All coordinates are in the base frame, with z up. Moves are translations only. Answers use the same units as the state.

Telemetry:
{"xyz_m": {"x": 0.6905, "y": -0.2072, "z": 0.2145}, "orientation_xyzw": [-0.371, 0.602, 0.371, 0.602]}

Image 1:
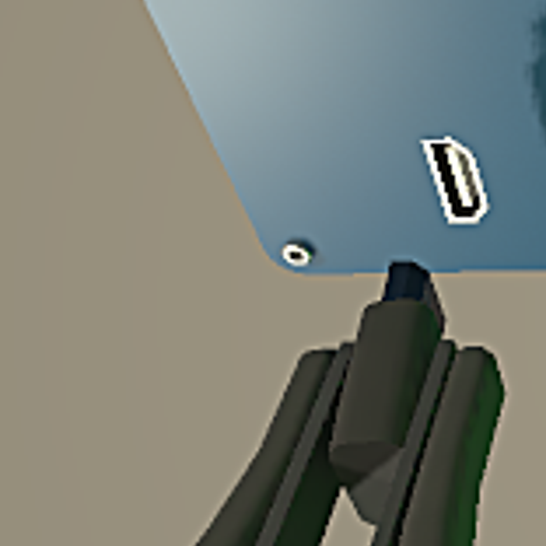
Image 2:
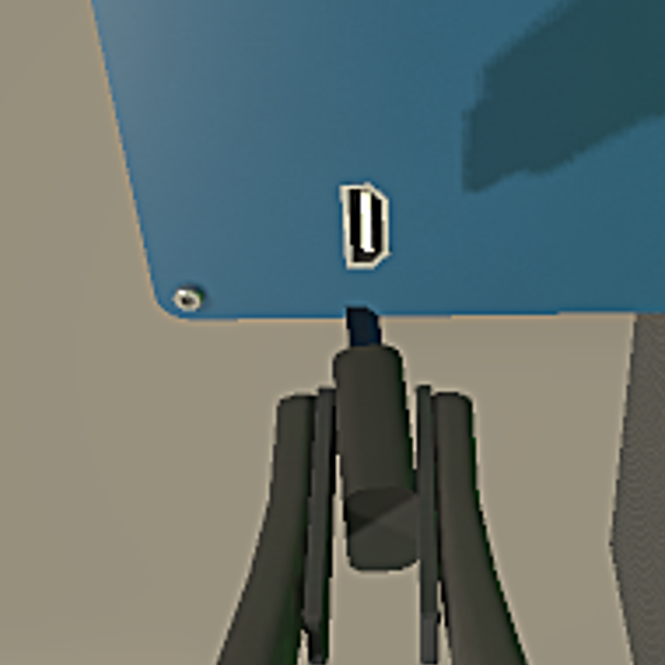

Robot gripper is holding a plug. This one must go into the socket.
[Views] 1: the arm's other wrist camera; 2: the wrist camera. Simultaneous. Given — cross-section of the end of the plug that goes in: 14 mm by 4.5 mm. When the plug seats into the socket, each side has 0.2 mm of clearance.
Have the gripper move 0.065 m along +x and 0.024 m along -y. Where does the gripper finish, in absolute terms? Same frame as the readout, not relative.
{"x": 0.7555, "y": -0.2312, "z": 0.2145}
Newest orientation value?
[-0.371, 0.602, 0.371, 0.602]
